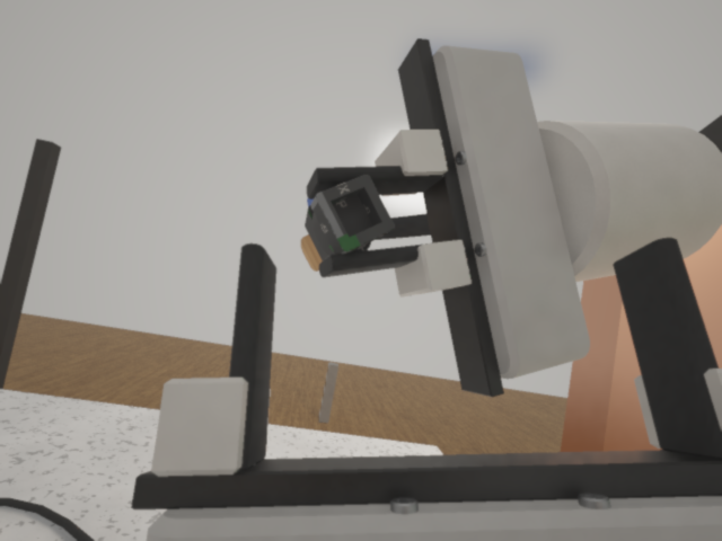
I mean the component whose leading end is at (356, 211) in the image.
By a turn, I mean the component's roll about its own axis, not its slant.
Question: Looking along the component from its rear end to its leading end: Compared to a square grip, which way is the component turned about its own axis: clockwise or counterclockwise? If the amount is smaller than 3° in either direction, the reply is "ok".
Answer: Clockwise

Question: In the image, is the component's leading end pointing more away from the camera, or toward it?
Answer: Toward

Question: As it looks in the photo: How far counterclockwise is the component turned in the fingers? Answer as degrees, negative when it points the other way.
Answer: 18
